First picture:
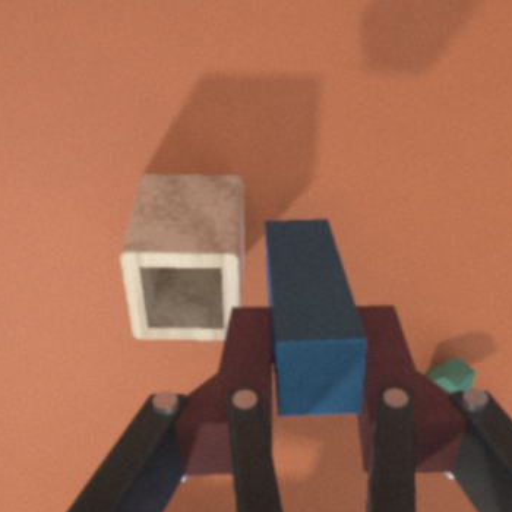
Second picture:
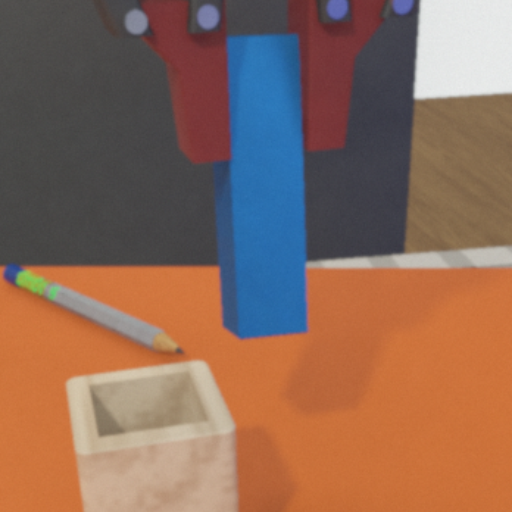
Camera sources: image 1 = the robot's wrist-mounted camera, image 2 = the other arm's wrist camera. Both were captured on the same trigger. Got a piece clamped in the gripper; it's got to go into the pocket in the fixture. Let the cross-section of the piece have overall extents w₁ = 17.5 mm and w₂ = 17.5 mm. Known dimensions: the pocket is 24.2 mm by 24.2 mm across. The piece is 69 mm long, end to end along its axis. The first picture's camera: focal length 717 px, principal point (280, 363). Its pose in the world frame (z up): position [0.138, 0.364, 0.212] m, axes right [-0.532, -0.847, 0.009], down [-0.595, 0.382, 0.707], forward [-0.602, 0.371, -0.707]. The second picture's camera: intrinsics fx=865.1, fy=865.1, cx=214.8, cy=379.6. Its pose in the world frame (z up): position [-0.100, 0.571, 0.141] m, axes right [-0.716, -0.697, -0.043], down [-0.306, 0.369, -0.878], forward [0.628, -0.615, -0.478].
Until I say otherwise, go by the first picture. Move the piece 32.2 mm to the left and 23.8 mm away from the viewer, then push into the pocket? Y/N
No. Swing the piece's back end 14.2° away from the viewer, pivoting on its leading end. Then make that move, and slide it straight in.
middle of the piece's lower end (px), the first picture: (296, 249)
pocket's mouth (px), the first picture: (183, 299)
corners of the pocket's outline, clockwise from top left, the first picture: (138, 266), (221, 267), (224, 329), (147, 328)
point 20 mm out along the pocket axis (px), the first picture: (177, 344)
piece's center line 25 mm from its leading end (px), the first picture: (303, 286)
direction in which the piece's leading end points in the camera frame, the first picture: [-0.05, -0.51, 0.86]
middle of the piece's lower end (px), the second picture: (263, 330)
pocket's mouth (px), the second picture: (146, 402)
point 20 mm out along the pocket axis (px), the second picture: (138, 322)
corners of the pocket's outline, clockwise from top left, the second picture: (88, 384), (188, 371), (209, 421), (98, 437)
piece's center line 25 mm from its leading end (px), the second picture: (259, 230)
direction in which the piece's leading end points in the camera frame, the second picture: [0.06, 0.97, 0.25]
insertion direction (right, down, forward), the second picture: [0.04, 0.88, 0.48]
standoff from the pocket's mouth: 3.4 mm
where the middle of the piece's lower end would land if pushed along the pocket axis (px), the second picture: (264, 342)
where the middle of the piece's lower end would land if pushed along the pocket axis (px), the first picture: (296, 241)
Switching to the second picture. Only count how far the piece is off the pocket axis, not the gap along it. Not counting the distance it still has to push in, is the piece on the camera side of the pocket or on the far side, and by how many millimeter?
On the far side, 27.5 mm.
